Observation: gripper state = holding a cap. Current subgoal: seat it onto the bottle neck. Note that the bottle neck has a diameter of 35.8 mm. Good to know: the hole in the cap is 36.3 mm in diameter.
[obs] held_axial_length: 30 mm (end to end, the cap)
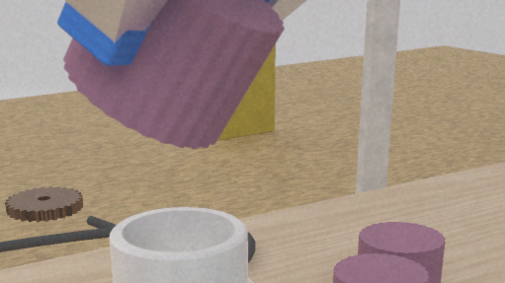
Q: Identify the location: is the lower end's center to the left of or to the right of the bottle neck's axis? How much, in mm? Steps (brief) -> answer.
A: Lower end at x=144, y=96, bottle neck at x=178, y=229
Gap along the axis ≈ 35.2 mm
Pushed straight on, it lands at x=152, y=233
Its miss has a component of 26.4 px to the left
Scale that way ≈ 3.88 px/mm
Offset = 26.4 / 3.88 = 6.8 mm
Answer: left, 6.8 mm
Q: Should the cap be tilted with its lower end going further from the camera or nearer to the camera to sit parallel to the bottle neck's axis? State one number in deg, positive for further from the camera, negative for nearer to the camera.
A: -13
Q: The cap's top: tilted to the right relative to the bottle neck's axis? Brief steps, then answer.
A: Lower end at x=144, y=96
20 mm back along its center line: x=182, y=21
If it were straight, that would be at x=138, y=7
The difference has a component of 43.0 px to the right
At about 4.44 px/mm, that's 43.0 / 4.44 = 9.7 mm
Its top leans asin(9.7 / 20) = 29° that way, so its lower end points to the left
Answer: yes
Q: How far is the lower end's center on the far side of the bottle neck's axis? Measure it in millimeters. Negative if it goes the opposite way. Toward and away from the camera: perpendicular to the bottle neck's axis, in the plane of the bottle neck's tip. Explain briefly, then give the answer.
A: Lower end at x=144, y=96, bottle neck at x=178, y=229
Gap along the axis ≈ 35.2 mm
Pushed straight on, it lands at x=152, y=233
Its miss has a component of 2.3 px nearer to the camera
Scale that way ≈ 1.42 px/mm
Offset = 2.3 / 1.42 = 1.6 mm
Answer: -1.6
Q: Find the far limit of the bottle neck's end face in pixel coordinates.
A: x=176, y=207
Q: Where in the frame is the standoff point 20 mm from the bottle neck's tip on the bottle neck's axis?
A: x=175, y=155
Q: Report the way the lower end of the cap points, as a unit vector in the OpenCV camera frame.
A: [-0.47, 0.72, 0.51]
